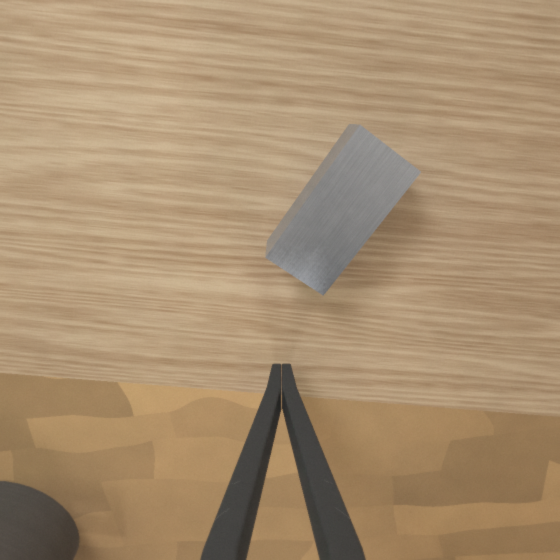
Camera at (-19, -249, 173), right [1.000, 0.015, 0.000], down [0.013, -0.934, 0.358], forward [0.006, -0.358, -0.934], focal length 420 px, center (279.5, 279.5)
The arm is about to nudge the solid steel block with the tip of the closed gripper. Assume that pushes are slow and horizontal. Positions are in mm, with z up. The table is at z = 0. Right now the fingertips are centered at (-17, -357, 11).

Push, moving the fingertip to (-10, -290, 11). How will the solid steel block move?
It slides, and turns clockwise by about 10° (seen from above).

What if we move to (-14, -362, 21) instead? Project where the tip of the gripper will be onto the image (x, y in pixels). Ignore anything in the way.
(286, 396)
